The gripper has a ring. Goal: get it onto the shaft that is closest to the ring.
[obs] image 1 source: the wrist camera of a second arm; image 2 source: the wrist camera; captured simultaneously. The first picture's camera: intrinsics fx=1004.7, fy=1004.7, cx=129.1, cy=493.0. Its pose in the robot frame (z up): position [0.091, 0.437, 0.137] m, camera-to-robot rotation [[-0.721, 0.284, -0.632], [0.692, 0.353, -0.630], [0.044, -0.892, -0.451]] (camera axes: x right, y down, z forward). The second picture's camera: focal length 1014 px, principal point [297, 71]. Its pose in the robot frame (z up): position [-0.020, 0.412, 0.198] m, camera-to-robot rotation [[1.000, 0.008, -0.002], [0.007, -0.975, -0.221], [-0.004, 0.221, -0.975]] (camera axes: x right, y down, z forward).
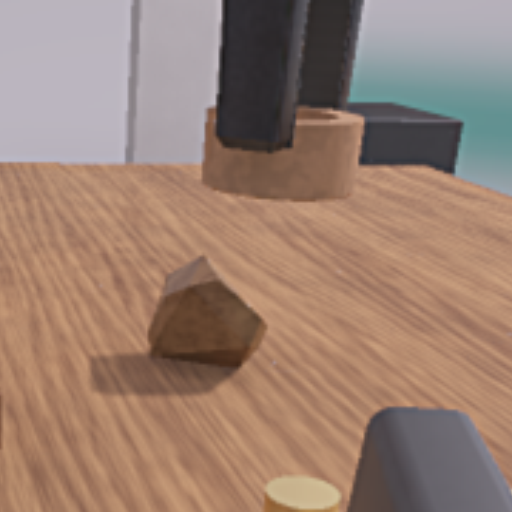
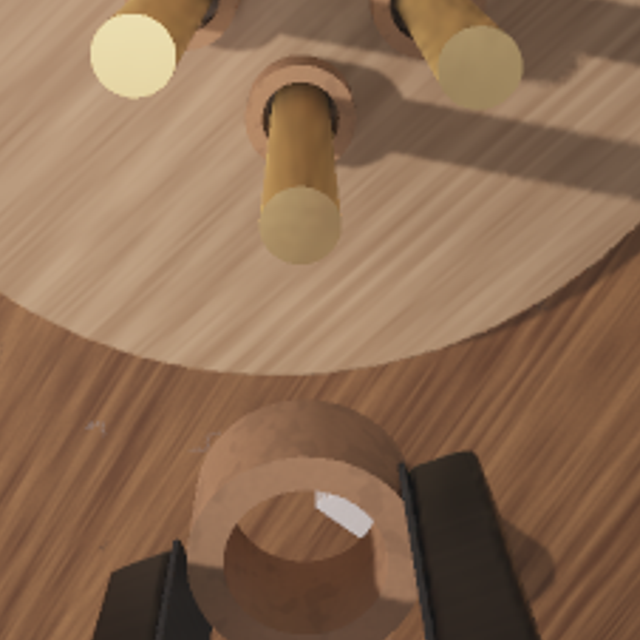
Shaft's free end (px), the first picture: [303, 492]
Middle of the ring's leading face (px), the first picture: [276, 186]
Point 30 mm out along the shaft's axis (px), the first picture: [330, 288]
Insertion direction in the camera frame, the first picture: [-0.04, 0.89, 0.45]
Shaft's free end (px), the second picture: [300, 226]
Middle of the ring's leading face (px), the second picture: [304, 496]
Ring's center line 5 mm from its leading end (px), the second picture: [305, 531]
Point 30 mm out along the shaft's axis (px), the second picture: [300, 335]
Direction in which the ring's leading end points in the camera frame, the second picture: [0.00, -0.22, 0.98]
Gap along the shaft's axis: 4.2 cm
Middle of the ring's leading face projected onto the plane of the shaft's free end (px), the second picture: [303, 299]
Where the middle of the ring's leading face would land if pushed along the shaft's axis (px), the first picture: [246, 469]
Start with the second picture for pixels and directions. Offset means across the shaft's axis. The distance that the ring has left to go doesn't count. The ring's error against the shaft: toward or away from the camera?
Away
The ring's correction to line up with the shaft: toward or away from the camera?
Toward
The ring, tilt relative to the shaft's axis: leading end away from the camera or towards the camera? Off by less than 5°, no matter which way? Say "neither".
neither
